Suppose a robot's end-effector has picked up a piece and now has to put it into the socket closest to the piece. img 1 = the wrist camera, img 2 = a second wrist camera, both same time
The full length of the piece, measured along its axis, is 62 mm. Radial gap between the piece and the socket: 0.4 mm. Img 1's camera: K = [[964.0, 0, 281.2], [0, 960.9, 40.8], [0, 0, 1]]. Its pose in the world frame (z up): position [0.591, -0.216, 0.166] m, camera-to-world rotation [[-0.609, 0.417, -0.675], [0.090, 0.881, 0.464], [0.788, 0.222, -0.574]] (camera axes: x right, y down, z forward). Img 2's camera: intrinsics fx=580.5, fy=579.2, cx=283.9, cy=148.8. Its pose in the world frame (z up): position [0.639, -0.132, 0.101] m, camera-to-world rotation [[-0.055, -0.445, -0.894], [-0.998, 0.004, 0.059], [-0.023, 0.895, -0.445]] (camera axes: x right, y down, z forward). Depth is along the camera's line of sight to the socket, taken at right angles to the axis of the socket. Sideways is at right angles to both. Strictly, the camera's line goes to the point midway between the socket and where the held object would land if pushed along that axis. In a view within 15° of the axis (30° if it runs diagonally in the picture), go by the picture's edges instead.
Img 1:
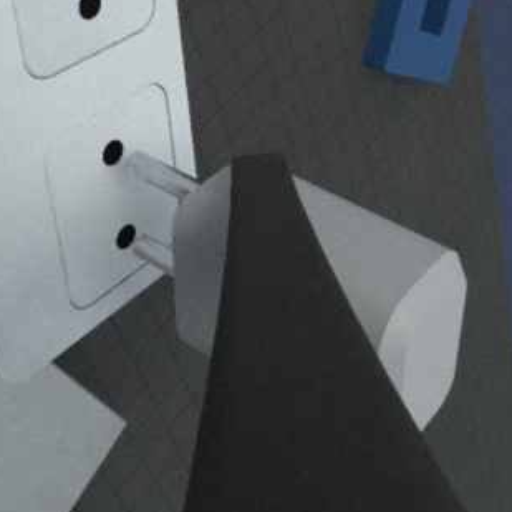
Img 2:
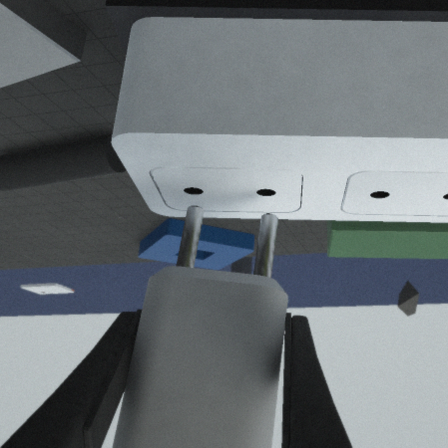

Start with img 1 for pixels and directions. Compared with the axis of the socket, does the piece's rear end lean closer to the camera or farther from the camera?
farther
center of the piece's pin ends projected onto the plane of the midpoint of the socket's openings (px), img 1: (113, 193)
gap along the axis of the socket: 6 mm
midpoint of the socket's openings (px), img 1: (119, 195)
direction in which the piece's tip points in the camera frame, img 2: [0.11, -0.89, 0.44]
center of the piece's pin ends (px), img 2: (233, 211)
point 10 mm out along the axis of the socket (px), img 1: (157, 213)
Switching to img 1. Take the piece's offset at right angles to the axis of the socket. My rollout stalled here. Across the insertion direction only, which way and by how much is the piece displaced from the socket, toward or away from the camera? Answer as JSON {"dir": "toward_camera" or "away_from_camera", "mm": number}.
{"dir": "toward_camera", "mm": 2}
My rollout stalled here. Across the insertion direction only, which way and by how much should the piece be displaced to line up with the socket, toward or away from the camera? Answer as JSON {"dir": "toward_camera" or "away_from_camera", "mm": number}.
{"dir": "away_from_camera", "mm": 2}
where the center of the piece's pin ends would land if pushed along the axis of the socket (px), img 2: (234, 190)
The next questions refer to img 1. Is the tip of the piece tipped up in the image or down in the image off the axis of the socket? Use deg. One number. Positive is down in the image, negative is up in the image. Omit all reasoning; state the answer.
-3
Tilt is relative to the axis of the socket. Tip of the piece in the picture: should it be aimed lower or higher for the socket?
lower
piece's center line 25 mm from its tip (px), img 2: (216, 311)
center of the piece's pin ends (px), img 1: (136, 203)
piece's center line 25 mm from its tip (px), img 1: (241, 260)
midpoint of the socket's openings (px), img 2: (229, 191)
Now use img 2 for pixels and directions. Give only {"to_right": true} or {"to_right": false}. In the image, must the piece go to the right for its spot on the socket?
{"to_right": false}
